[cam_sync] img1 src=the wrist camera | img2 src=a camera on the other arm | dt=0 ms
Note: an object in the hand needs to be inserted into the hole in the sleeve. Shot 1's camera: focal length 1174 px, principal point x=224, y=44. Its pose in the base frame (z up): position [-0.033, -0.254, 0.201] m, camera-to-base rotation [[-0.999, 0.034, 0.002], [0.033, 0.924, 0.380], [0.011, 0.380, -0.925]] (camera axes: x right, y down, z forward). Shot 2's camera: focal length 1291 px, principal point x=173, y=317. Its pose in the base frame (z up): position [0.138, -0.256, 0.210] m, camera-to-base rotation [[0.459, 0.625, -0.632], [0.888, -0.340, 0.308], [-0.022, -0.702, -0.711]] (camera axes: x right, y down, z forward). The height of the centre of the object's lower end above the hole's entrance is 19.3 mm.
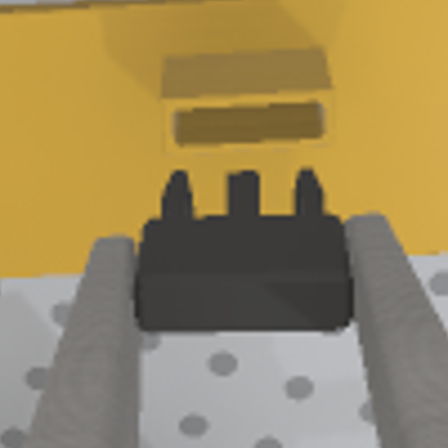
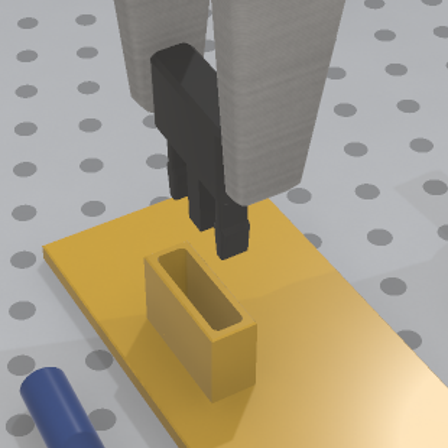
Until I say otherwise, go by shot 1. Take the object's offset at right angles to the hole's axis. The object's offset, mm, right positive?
-1.5 mm
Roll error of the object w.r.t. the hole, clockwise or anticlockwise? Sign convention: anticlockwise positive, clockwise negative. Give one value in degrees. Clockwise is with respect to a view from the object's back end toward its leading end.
-2
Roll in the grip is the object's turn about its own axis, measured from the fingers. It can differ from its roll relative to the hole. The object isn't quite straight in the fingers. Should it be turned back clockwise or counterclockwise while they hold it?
It should be turned back counterclockwise, 3 degrees.
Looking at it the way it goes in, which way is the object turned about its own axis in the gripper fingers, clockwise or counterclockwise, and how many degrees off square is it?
3° clockwise
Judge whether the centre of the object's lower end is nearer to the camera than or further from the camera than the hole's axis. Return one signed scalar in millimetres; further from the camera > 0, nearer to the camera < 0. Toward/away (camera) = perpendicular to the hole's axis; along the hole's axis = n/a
1.5
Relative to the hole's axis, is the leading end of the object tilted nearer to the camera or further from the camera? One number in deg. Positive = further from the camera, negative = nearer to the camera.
2
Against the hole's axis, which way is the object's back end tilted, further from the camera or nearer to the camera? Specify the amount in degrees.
nearer, 2°
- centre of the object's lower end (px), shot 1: x=243, y=187
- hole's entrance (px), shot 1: x=248, y=124
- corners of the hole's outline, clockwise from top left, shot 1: x=171, y=109, x=323, y=101, x=324, y=138, x=174, y=147
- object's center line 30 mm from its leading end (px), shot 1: x=243, y=290
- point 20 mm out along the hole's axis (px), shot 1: x=252, y=180
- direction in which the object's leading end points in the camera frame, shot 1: [0.01, -0.35, 0.94]
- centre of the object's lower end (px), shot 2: x=208, y=221
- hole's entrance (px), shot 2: x=199, y=288
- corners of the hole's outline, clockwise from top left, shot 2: x=155, y=257, x=183, y=246, x=245, y=320, x=215, y=332
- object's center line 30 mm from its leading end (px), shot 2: x=204, y=102
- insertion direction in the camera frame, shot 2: [0.02, 0.70, 0.71]
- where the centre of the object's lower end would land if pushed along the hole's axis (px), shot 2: x=208, y=290
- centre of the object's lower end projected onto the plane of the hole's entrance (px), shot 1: x=240, y=132
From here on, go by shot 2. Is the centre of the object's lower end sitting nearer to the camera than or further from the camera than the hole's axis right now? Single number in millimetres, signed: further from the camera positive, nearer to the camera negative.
-0.6
